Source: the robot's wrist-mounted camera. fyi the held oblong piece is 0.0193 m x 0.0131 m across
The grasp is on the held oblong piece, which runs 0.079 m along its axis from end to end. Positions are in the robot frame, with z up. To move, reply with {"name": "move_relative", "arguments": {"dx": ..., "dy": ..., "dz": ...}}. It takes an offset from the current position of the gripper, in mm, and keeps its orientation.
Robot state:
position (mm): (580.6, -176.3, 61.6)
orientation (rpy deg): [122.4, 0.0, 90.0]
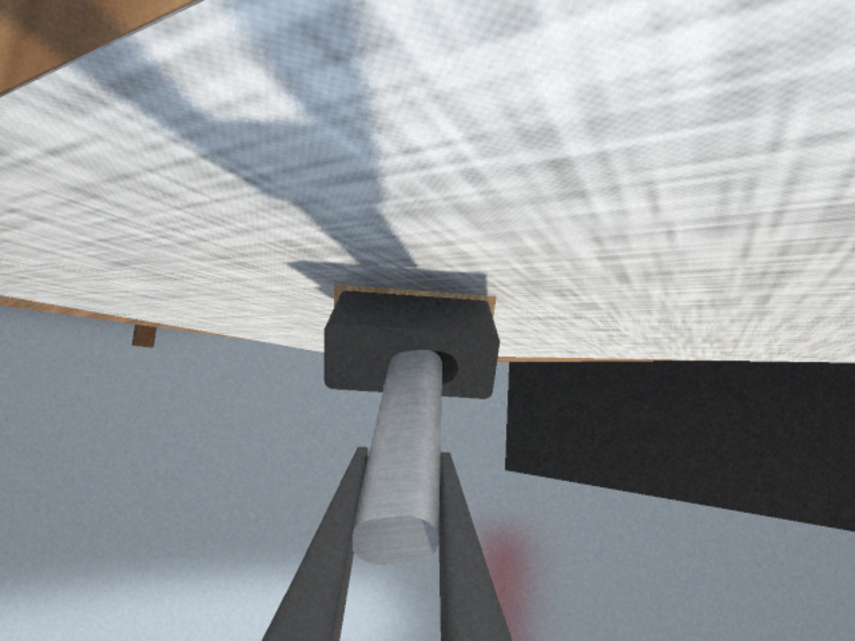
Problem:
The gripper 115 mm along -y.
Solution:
{"name": "move_relative", "arguments": {"dx": 0.0, "dy": -115.0, "dz": 0.0}}
